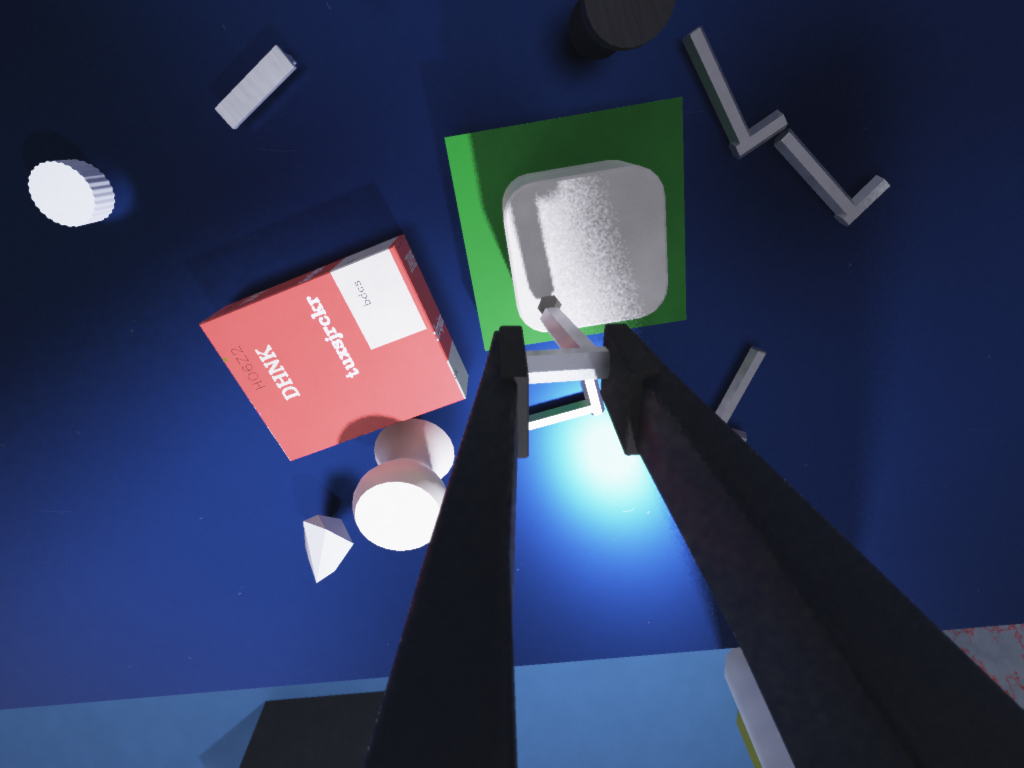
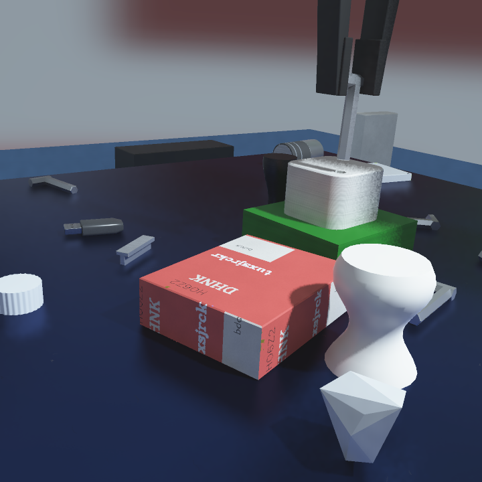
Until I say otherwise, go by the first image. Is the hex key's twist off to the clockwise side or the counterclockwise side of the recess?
clockwise
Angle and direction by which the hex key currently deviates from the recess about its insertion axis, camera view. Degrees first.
8° clockwise
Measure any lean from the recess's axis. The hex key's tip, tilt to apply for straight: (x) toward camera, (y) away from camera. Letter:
x
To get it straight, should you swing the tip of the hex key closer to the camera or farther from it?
closer
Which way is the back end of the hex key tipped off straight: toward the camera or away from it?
The back end is tipped toward the camera.
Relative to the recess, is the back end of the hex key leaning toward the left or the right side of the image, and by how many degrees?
Toward the right side, 7 degrees
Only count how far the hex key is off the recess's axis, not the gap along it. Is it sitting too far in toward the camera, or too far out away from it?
Too far out away from it
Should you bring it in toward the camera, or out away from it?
In toward the camera
